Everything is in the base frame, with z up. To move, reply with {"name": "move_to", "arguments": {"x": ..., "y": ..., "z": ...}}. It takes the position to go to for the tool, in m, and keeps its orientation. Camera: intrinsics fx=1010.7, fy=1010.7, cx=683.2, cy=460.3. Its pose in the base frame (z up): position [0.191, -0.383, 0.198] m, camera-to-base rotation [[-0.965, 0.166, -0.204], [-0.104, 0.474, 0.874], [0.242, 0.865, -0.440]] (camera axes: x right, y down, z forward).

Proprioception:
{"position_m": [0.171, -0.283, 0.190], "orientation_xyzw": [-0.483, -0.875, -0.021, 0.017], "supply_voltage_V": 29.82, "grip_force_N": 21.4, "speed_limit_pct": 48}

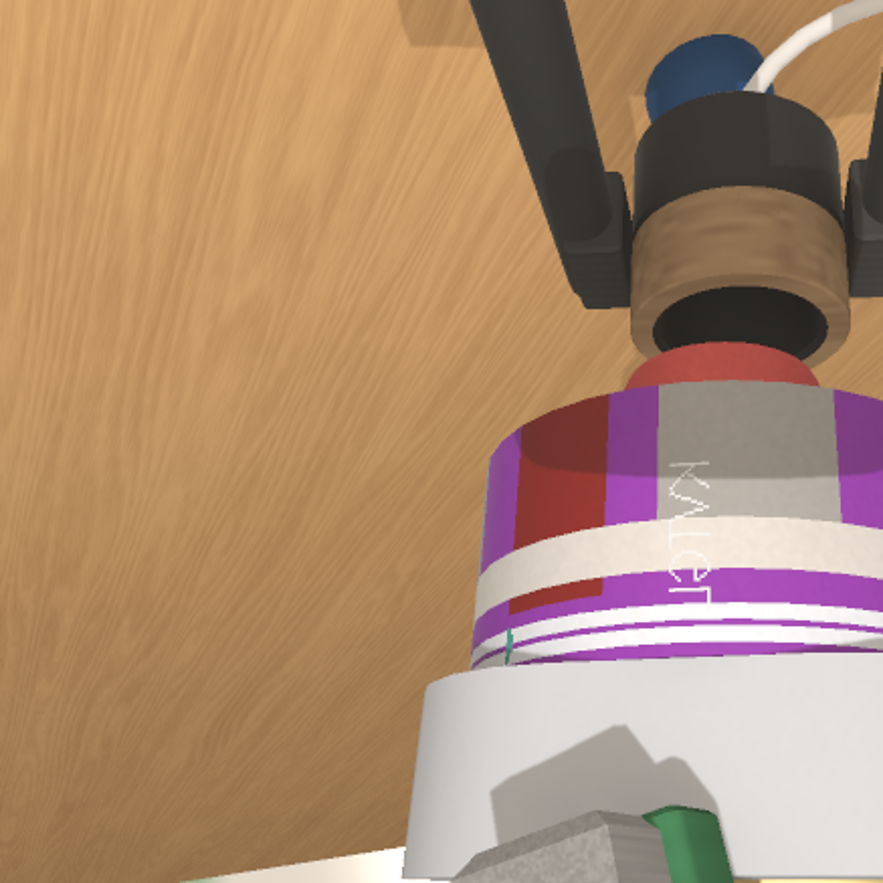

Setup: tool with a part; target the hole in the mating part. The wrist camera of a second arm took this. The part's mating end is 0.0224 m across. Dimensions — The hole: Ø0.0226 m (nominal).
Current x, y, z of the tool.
[0.171, -0.283, 0.190]
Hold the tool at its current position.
{"name": "move_to", "arguments": {"x": 0.171, "y": -0.283, "z": 0.190}}
